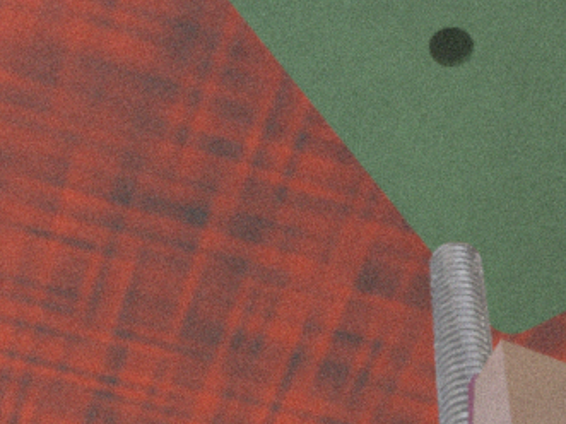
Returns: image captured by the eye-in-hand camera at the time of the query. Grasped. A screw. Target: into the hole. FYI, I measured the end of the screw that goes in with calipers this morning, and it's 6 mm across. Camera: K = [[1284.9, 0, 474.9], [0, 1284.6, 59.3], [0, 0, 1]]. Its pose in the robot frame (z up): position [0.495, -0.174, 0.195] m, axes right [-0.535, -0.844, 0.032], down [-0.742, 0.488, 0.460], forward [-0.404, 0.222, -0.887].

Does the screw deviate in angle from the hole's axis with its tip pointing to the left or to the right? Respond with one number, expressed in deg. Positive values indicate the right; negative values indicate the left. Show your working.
Tip at (455, 262)
20 mm back along its center line: (466, 379)
If it were straight, that would be at (459, 384)
The difference has a component of 7.4 px to the right
At about 10.21 px/mm, that's 7.4 / 10.21 = 0.7 mm
Its rear end leans asin(0.7 / 20) = 2° that way, so its tip points to the left
=> -2
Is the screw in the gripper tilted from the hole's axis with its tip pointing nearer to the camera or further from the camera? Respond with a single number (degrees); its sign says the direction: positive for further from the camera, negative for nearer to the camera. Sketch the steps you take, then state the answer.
Tip at (455, 262)
20 mm back along its center line: (466, 379)
If it were straight, that would be at (459, 384)
The difference has a component of 5.2 px nearer to the camera
At about 7.88 px/mm, that's 5.2 / 7.88 = 0.7 mm
Its rear end leans asin(0.7 / 20) = 2° that way, so its tip points further from the camera
=> 2
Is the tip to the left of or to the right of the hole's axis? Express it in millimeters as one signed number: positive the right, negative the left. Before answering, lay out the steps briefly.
Tip at (455, 262), hole at (451, 47)
Gap along the axis ≈ 51.7 mm
Pushed straight in, it lands at (448, 52)
Its miss has a component of 2.6 px to the left
Scale that way ≈ 6.78 px/mm
Offset = 2.6 / 6.78 = 0.4 mm
=> -0.4
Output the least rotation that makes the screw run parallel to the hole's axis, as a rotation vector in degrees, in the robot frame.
[-3, -1, 0]
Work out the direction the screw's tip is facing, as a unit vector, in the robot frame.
[-0.01, 0.05, -1.00]
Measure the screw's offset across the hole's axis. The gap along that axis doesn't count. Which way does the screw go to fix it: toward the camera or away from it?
Toward the camera, 0.8 mm.
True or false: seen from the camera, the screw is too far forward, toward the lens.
False
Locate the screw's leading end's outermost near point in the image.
(454, 240)
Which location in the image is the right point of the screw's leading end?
(481, 260)
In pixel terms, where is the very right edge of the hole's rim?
(473, 46)
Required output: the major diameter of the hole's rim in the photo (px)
45 px
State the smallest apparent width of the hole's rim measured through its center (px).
40 px
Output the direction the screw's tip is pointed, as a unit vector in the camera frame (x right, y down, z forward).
[-0.07, -0.43, 0.90]
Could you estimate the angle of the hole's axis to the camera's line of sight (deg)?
27°
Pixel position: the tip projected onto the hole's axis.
(458, 256)
